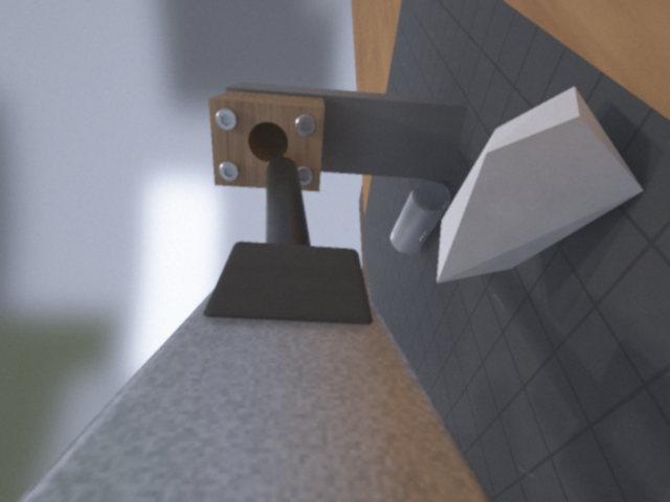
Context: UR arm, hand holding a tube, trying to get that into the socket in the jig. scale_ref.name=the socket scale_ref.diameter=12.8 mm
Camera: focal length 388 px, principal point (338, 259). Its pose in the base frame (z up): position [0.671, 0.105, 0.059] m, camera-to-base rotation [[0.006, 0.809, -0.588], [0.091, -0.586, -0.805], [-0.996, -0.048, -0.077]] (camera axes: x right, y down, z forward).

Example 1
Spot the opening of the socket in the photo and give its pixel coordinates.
(268, 142)
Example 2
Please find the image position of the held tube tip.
(282, 171)
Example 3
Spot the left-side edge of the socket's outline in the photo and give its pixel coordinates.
(248, 142)
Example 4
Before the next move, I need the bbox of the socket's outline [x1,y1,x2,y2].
[248, 121, 287, 162]
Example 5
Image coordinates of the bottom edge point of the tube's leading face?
(283, 186)
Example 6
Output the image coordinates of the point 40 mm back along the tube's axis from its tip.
(287, 232)
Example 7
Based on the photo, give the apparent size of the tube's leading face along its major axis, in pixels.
32 px
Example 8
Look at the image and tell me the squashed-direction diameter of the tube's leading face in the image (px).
30 px
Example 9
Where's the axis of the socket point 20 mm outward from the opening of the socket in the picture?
(259, 156)
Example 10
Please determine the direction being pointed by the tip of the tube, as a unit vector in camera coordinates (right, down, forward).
[-0.15, -0.55, 0.82]
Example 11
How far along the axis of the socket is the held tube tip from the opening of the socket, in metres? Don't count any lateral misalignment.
Can't tell exactly from nearly end-on: roughly 0.001 to 0.015 m. A look from the side would help.
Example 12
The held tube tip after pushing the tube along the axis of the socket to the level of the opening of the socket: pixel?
(283, 169)
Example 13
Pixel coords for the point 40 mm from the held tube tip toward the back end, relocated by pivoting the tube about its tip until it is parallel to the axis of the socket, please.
(268, 216)
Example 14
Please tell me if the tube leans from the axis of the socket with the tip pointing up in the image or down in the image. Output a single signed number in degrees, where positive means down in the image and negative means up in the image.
-6
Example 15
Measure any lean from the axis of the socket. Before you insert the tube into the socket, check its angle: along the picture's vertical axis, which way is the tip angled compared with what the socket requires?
Up
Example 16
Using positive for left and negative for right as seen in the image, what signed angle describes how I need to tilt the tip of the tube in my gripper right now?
-6°
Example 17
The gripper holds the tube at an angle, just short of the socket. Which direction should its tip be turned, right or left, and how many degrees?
Right, 6 degrees
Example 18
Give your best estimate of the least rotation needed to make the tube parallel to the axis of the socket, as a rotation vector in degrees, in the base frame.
[3, -6, 6]
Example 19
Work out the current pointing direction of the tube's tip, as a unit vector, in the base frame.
[-0.93, -0.35, 0.11]
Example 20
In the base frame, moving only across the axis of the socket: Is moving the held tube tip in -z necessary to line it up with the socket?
No
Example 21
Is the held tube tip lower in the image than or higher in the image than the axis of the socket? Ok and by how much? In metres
Lower, 0.009 m
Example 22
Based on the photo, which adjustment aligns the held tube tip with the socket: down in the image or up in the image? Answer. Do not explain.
Up
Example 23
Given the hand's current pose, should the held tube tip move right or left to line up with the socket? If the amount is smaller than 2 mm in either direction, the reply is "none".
Left
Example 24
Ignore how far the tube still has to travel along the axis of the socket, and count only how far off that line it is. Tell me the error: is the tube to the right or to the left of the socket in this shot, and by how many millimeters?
To the right, 4 millimeters
